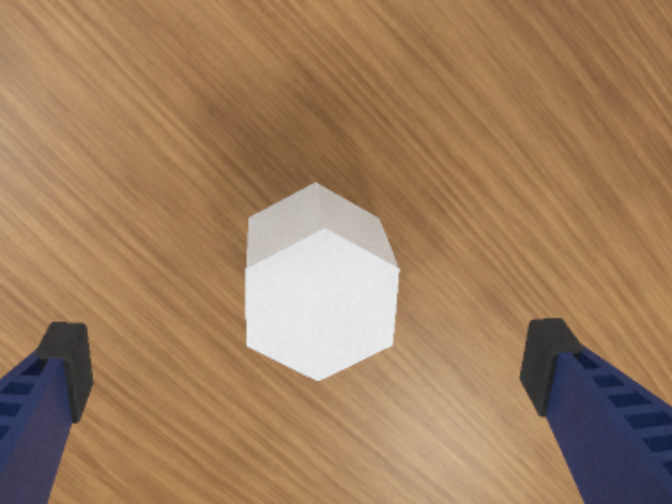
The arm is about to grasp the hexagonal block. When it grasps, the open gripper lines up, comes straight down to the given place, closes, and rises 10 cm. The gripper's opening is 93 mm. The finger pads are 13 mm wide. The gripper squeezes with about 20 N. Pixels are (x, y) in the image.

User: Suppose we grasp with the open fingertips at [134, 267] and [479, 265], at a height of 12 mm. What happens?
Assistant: It's held firmly, and lifts cleanly.
